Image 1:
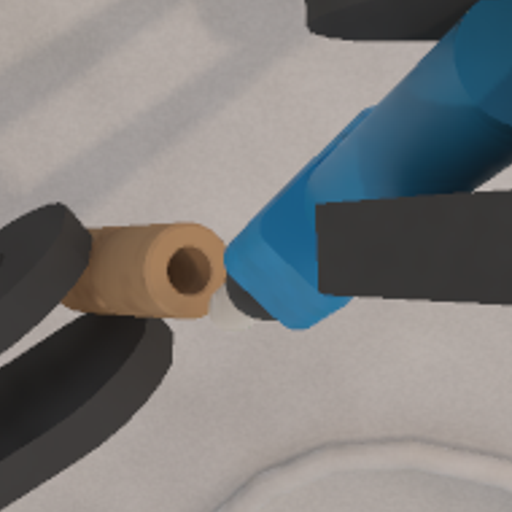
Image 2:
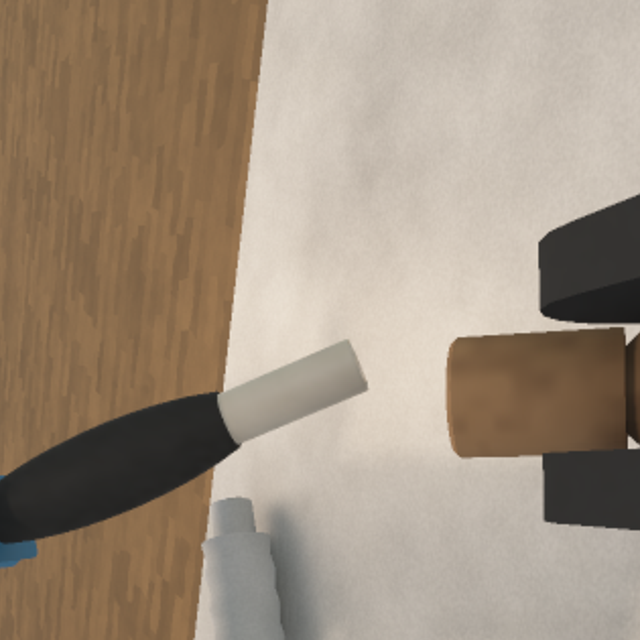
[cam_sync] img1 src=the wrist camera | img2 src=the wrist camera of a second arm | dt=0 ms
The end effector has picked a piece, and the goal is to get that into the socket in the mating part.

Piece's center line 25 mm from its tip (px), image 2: (73, 484)
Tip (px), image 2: (358, 364)
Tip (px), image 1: (232, 309)
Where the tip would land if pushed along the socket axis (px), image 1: (194, 307)
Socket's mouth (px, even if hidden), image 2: (454, 397)
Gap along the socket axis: 0.68 cm
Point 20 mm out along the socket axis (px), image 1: (312, 271)
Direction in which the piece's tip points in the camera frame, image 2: [0.89, -0.37, -0.27]

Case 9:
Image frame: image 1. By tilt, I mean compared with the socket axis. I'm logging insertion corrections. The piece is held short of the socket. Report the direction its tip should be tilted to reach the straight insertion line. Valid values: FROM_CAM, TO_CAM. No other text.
TO_CAM
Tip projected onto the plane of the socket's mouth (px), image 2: (449, 359)
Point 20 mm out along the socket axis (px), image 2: (207, 408)

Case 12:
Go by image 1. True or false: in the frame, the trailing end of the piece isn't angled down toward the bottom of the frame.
True

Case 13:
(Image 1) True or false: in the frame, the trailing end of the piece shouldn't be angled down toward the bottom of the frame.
False
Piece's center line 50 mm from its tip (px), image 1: (395, 171)
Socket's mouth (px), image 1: (190, 270)
